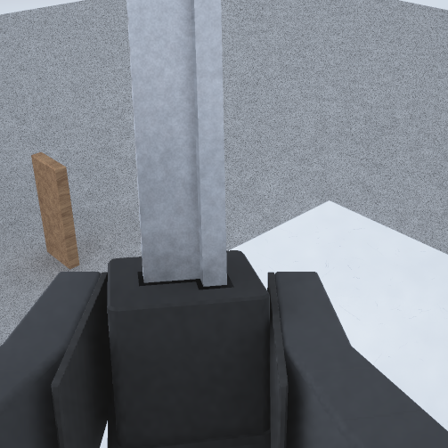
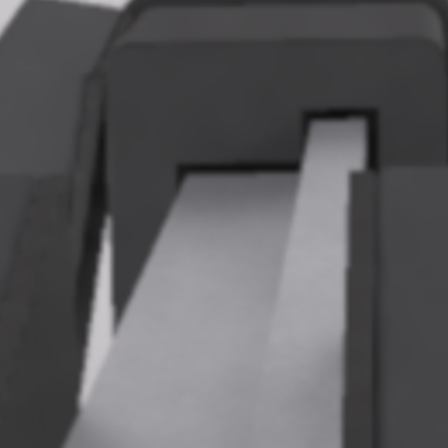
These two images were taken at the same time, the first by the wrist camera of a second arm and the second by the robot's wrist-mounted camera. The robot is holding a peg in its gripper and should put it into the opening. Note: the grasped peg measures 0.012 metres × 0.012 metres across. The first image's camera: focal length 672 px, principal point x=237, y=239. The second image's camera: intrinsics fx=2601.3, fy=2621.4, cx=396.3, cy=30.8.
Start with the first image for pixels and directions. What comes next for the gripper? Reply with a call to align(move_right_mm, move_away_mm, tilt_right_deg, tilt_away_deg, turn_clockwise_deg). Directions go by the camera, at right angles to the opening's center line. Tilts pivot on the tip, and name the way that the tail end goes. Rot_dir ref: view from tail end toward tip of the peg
align(0.1, 0.0, 0, 0, 0)
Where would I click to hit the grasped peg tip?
x=182, y=274
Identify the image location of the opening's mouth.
x=182, y=275
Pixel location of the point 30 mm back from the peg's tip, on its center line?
x=174, y=74
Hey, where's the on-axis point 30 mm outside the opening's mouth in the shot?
x=174, y=75
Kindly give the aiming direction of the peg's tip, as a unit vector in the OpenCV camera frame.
[0.02, 0.96, 0.28]
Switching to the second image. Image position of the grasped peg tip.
x=277, y=210
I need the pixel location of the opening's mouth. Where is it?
x=278, y=210
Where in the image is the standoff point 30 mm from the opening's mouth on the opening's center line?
x=255, y=309
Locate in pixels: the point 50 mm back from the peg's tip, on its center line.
x=232, y=401
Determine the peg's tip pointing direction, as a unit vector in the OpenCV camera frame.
[0.00, -0.11, 0.99]
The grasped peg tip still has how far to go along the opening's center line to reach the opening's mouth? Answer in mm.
0 mm
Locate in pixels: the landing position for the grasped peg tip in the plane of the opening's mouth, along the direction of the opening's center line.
x=277, y=210
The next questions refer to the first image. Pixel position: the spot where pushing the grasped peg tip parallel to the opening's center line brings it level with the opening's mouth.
x=182, y=275
